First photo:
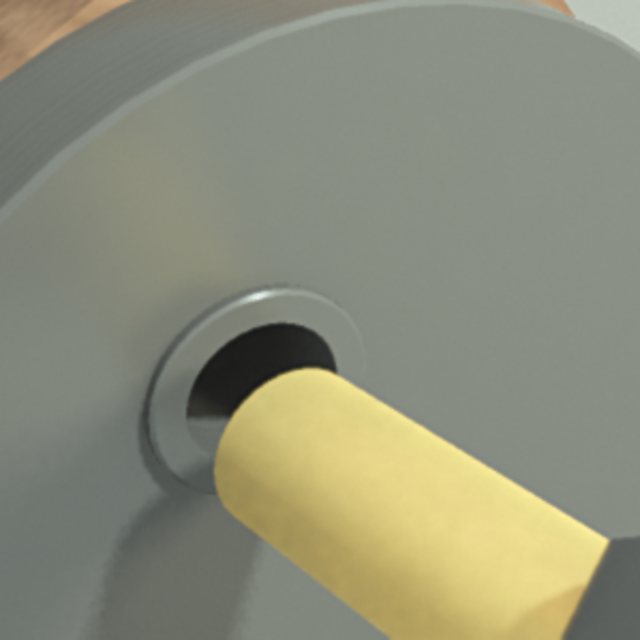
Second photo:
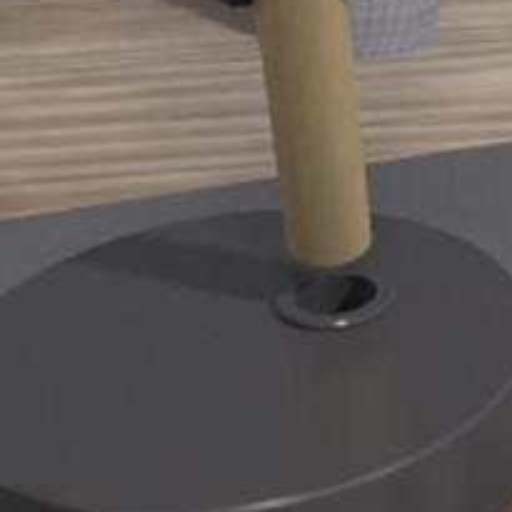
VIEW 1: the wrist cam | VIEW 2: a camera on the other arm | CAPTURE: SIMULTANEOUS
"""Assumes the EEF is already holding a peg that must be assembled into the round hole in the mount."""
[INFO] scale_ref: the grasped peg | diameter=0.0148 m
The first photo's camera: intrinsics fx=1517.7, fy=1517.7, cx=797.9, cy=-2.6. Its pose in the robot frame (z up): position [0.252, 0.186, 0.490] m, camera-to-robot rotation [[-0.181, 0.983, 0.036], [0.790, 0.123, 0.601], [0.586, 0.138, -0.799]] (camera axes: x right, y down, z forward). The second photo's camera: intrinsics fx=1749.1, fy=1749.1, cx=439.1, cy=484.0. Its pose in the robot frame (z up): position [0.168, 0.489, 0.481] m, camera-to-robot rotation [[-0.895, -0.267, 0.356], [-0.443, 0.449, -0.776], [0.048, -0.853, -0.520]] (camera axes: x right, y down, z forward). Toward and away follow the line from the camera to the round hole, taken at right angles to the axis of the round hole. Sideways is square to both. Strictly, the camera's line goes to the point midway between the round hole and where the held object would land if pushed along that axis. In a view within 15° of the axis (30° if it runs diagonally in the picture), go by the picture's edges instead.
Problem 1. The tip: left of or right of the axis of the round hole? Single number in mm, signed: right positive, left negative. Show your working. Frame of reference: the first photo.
Tip at (290, 446), round hole at (264, 394)
Gap along the axis ≈ 9.7 mm
Pushed straight in, it lands at (250, 401)
Its miss has a component of 15.2 px left
Scale that way ≈ 11.18 px/mm
Offset = 15.2 / 11.18 = 1.4 mm
Answer: -1.4

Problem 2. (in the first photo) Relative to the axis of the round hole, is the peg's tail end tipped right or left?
Right
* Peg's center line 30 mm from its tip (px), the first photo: (486, 581)
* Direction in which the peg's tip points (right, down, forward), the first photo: [-0.74, -0.17, 0.65]
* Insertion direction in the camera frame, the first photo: [-0.65, -0.24, 0.72]
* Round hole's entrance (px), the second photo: (335, 294)
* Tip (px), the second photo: (329, 241)
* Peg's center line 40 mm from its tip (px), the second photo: (304, 34)
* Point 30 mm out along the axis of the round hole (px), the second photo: (314, 137)
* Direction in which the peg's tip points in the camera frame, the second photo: [0.06, 0.74, 0.67]
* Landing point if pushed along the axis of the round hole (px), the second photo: (335, 290)

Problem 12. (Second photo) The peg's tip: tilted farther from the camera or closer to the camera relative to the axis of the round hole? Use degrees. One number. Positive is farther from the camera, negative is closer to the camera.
8

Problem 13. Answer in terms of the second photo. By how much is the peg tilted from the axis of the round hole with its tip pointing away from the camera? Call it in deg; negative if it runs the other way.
8
